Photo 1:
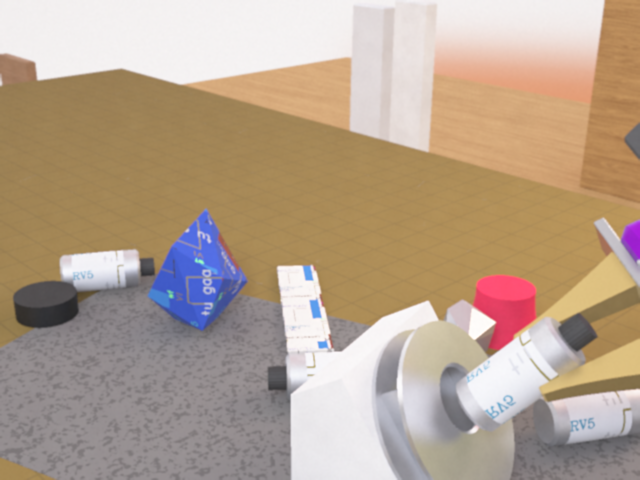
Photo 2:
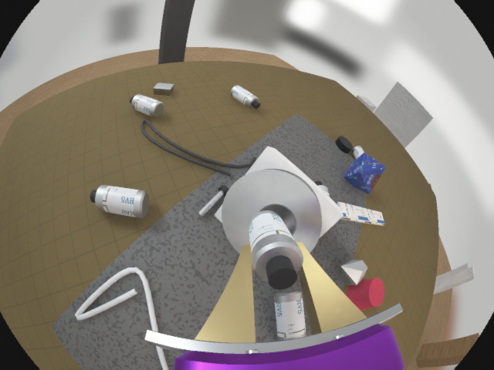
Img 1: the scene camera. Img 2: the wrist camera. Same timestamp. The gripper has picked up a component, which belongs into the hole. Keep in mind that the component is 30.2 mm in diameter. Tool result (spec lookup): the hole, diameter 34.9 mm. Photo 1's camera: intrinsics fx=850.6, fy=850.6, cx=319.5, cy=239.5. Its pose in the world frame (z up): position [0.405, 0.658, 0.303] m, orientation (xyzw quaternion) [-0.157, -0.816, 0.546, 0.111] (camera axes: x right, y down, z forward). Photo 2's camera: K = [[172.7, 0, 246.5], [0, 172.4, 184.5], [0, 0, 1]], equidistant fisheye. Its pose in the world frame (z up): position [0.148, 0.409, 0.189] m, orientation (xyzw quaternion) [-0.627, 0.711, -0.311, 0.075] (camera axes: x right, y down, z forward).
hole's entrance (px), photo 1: (461, 397)
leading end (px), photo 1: (472, 408)
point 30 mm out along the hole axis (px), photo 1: (510, 384)
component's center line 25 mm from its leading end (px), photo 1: (510, 381)
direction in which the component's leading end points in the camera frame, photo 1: [-0.71, 0.62, 0.33]
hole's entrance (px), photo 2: (275, 224)
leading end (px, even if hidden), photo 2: (265, 225)
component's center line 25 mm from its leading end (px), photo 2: (269, 238)
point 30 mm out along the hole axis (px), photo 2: (267, 237)
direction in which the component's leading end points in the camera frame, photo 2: [-0.02, -0.15, 0.99]
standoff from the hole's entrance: 7 mm
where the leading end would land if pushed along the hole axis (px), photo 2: (267, 223)
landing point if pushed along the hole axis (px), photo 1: (461, 411)
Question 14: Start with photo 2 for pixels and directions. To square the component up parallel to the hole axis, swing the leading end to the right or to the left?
right
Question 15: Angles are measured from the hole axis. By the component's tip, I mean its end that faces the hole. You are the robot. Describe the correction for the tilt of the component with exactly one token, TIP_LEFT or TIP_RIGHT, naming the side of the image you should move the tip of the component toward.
TIP_RIGHT
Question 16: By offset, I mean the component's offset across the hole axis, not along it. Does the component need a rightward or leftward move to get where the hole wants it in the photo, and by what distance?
Rightward, 8 mm
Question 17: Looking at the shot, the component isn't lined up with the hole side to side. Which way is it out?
Left
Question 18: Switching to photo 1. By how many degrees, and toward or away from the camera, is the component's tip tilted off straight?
12.6 degrees, toward the camera.
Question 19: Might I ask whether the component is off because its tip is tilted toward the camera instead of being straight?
Yes
